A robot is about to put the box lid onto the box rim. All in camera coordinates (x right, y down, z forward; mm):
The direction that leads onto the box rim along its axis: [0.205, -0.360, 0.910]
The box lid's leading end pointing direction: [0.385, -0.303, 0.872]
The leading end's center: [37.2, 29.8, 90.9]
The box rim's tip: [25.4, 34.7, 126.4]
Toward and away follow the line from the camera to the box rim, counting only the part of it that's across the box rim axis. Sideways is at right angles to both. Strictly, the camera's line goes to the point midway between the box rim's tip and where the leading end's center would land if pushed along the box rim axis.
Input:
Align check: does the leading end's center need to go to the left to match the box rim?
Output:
Yes
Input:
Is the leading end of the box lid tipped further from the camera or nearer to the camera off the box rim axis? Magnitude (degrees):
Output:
4° further
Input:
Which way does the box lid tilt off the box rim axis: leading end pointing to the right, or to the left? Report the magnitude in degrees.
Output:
10° right
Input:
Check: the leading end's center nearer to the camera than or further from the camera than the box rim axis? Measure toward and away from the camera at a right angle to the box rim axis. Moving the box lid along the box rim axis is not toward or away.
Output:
Nearer
